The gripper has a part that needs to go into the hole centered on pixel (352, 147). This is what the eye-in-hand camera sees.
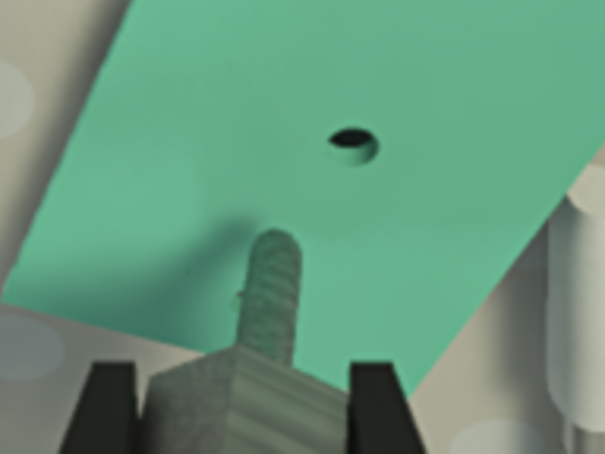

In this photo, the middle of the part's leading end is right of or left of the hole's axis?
Left
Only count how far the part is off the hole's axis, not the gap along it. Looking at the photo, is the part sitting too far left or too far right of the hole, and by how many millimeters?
Too far left, 8.8 mm
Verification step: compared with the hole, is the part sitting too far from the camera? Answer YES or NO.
YES
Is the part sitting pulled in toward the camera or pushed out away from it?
Pushed out away from the camera, 7.2 mm.
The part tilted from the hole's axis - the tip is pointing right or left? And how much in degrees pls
Right, 9.0 deg
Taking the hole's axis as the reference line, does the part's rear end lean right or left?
Left
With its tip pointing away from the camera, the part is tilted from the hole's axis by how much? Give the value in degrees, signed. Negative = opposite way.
4.9
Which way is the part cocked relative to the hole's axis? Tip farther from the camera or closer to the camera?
Farther
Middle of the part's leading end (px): (279, 236)
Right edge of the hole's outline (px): (379, 145)
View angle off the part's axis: 50.4 deg
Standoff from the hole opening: 4.4 mm
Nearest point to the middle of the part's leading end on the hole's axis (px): (357, 183)
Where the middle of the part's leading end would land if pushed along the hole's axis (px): (277, 199)
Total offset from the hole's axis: 11.4 mm
